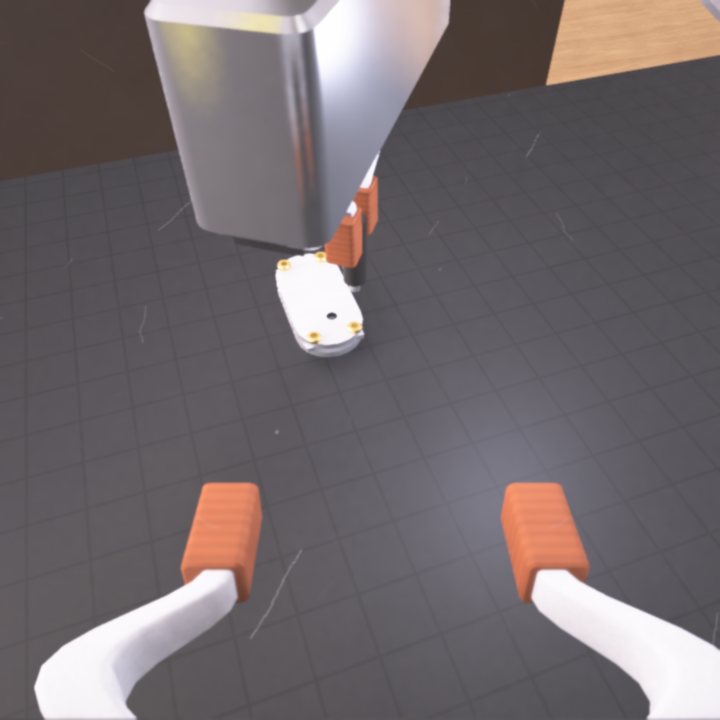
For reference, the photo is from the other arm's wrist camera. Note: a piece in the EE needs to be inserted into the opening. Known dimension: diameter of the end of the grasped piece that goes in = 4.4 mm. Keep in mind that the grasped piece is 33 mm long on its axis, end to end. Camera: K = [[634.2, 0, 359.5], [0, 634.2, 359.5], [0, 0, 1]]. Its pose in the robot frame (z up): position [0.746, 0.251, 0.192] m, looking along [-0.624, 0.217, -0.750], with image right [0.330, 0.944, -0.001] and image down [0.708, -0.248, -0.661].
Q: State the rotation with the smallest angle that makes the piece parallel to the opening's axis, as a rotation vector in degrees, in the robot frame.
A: [0, 0, 0]

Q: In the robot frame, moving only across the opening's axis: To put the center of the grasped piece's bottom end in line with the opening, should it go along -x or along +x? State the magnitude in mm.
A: -x, 4.9 mm

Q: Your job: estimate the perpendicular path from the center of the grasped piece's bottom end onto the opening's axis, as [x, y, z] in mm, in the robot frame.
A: [-4.9, -8.4, 0.0]

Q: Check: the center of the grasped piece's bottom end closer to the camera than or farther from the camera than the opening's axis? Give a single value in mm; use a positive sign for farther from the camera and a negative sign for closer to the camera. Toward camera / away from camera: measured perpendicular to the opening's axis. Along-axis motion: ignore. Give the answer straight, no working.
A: -2.2

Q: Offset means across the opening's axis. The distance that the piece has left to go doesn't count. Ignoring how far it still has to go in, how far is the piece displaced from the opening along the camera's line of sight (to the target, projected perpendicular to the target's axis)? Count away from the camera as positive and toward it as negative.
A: -2.2 mm

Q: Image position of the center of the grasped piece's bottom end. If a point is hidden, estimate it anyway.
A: [354, 288]

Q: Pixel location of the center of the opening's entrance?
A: [331, 316]

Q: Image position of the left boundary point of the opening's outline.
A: [326, 316]

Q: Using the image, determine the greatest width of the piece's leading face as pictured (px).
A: 11 px

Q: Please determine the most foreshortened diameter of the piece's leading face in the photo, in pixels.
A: 8 px

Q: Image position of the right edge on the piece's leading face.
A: [360, 288]

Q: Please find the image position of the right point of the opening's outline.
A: [337, 315]

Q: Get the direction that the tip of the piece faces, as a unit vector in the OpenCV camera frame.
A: [0.00, 0.66, 0.75]

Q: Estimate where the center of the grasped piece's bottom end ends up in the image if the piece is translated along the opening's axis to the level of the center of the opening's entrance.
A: [355, 319]

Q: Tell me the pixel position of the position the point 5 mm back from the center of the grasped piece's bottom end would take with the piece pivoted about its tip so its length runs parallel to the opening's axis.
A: [354, 278]
